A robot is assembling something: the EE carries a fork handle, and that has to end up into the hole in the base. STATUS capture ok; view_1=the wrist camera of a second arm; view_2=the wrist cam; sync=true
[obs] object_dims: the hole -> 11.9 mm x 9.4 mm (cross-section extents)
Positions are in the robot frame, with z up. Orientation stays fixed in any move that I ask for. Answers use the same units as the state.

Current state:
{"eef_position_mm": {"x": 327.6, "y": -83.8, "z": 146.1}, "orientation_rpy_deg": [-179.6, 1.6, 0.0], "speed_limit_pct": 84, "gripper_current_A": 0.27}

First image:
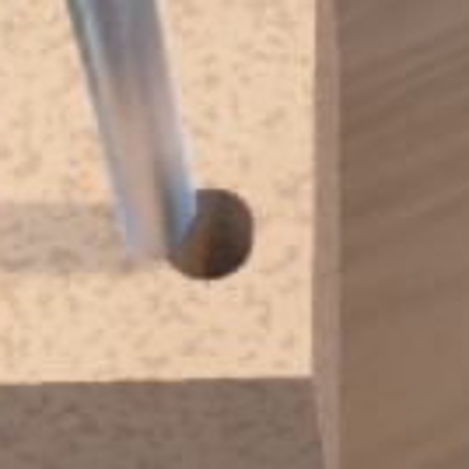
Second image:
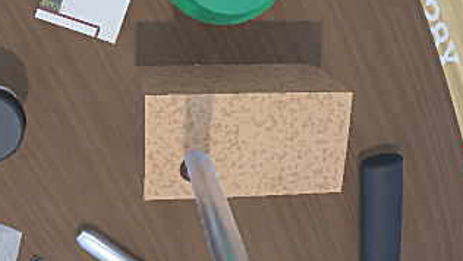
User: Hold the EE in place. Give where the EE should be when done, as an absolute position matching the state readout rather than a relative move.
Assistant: {"x": 327.6, "y": -83.8, "z": 146.1}
